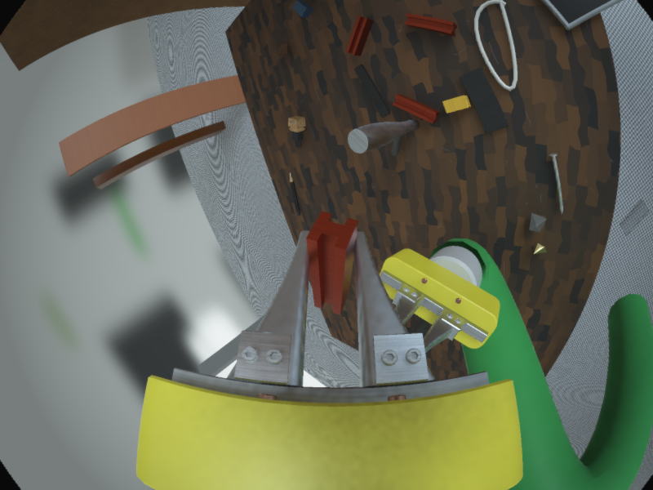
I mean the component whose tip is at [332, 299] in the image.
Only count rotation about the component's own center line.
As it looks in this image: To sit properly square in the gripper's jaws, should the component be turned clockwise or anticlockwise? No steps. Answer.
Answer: anticlockwise
